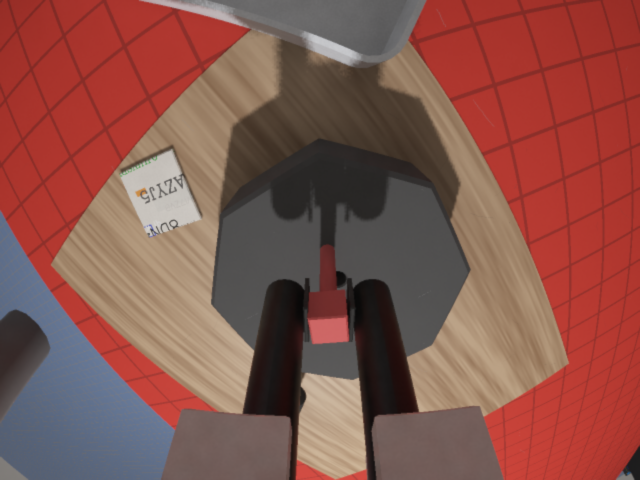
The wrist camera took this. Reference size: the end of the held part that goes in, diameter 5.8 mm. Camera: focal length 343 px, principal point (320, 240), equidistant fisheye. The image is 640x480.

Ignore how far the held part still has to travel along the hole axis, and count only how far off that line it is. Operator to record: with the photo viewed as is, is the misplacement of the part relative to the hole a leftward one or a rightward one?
Leftward

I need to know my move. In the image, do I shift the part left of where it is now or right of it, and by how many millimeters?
Right of it, 3.5 mm

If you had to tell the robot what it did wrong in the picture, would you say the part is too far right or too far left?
I'd say it's too far left.

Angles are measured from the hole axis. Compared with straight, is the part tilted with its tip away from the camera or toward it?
It's tilted with its tip toward the camera.

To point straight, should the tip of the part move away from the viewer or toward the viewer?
away

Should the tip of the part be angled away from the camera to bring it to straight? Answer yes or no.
yes

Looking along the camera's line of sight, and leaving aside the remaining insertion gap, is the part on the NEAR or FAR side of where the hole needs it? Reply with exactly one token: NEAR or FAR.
NEAR

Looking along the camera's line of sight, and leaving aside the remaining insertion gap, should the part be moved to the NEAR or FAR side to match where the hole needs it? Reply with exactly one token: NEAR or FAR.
FAR

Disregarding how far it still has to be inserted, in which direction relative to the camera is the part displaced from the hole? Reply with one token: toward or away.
toward
